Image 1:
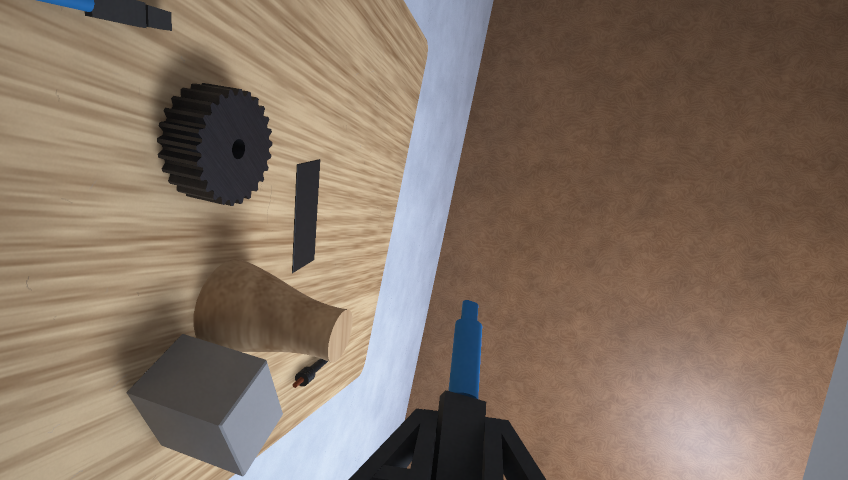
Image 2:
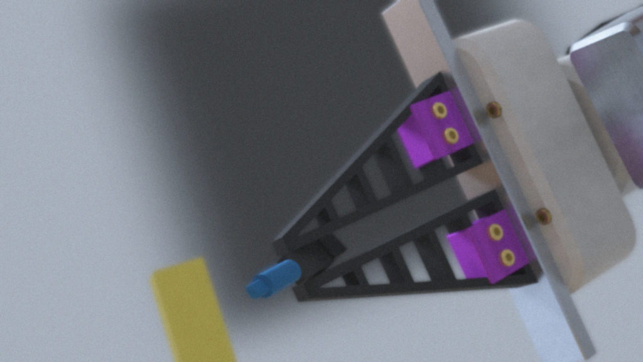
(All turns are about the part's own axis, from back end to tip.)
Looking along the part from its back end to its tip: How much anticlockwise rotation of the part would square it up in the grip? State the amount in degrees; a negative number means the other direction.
21
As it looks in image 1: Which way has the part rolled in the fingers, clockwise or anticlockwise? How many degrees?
21° clockwise
